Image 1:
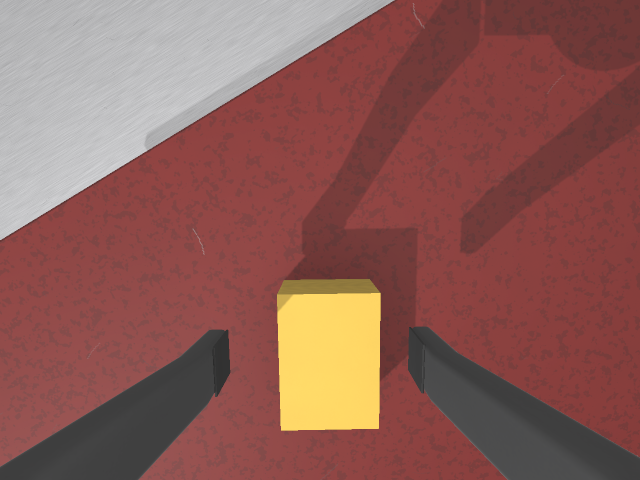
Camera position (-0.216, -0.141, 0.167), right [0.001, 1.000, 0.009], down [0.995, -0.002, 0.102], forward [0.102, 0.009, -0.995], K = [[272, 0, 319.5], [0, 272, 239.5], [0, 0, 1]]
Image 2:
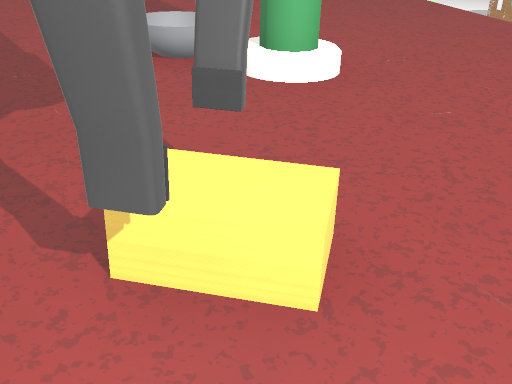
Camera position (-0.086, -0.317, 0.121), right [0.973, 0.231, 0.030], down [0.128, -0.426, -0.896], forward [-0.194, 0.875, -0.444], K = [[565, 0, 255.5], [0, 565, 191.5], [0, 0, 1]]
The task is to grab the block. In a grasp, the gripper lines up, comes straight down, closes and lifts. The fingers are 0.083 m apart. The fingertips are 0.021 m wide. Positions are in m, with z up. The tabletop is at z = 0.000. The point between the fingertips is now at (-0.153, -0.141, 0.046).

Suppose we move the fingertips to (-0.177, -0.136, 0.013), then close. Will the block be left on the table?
No.
